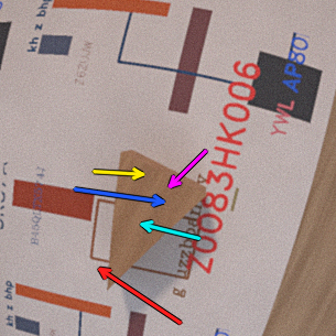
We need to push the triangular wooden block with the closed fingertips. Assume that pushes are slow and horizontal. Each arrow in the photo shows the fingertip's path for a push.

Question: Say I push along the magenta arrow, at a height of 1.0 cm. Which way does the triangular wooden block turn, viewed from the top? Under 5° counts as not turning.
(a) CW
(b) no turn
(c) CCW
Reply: b
